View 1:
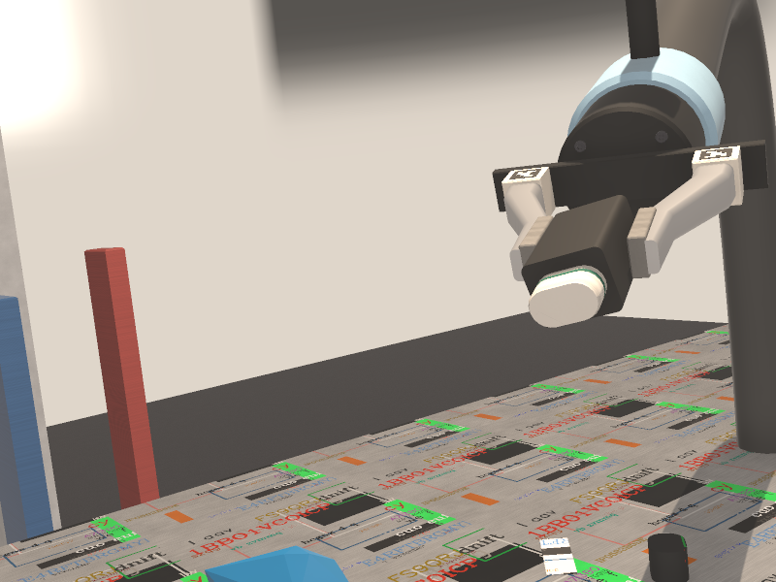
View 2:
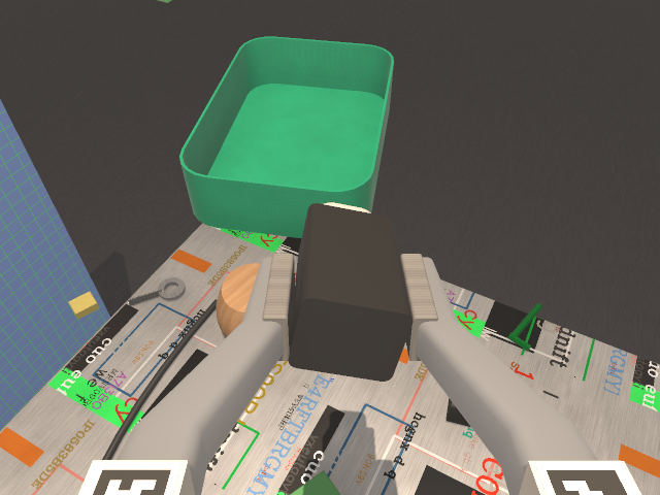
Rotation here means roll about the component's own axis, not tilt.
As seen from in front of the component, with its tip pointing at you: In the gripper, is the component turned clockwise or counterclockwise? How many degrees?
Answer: Counterclockwise, 12 degrees
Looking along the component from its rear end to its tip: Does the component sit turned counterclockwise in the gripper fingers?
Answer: No
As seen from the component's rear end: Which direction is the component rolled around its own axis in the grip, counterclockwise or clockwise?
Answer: Clockwise
